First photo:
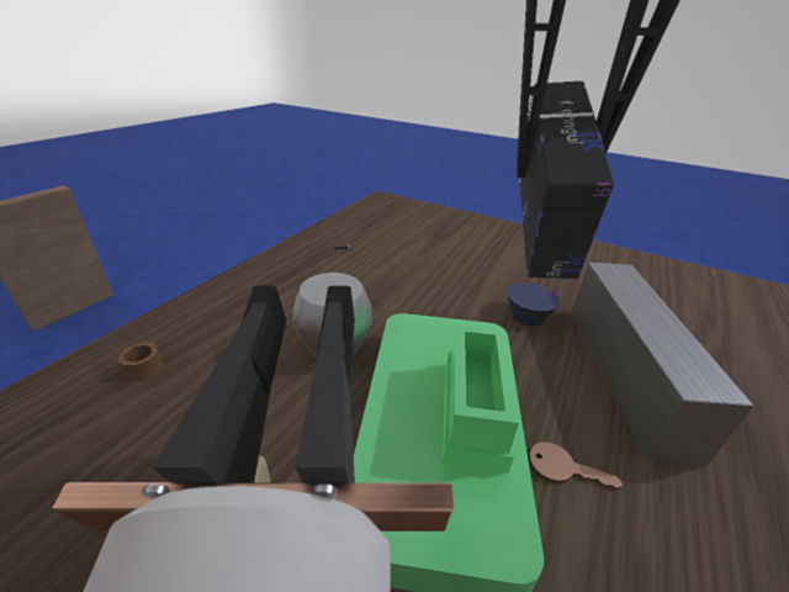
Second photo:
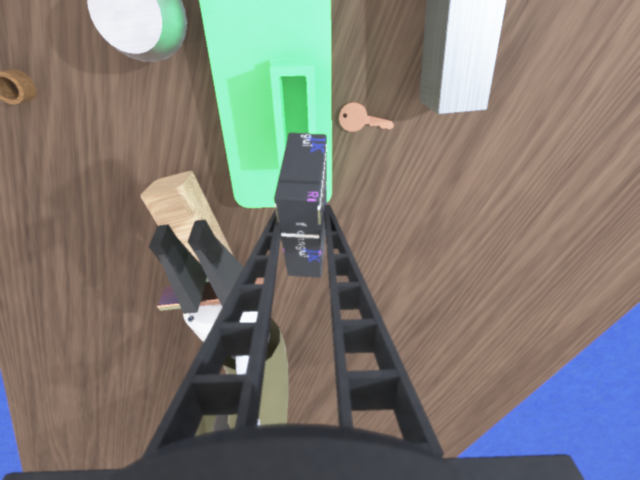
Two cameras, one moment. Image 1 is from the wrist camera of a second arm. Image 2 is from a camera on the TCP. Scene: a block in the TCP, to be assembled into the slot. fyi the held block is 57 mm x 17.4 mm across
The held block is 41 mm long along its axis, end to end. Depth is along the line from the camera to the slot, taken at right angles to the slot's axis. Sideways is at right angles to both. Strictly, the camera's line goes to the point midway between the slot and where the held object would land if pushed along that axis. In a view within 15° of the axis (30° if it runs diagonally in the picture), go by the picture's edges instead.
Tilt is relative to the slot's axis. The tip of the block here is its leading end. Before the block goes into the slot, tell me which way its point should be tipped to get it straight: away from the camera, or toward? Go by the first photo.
Toward
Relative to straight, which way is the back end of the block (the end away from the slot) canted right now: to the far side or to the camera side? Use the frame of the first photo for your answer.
Camera side
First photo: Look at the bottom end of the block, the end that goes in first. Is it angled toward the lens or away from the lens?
away
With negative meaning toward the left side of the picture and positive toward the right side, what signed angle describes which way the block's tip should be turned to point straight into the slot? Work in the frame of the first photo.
-1.8°
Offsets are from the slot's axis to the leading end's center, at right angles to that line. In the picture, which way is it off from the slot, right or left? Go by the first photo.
right
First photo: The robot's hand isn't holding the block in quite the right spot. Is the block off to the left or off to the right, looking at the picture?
It's off to the right.
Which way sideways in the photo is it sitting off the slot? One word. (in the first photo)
right
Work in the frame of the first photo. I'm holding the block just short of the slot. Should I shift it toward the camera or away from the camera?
I should shift it away from the camera.
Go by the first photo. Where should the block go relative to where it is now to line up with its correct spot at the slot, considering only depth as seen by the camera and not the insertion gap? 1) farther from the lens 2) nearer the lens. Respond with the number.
1
